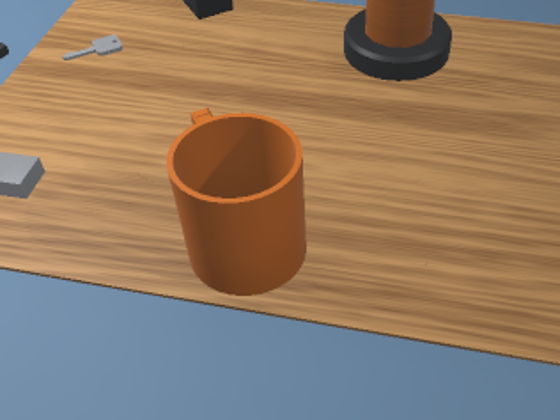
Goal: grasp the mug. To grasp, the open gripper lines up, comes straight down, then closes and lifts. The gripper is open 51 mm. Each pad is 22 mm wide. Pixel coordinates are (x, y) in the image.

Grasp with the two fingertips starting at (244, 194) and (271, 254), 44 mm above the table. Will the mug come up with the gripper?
Yes
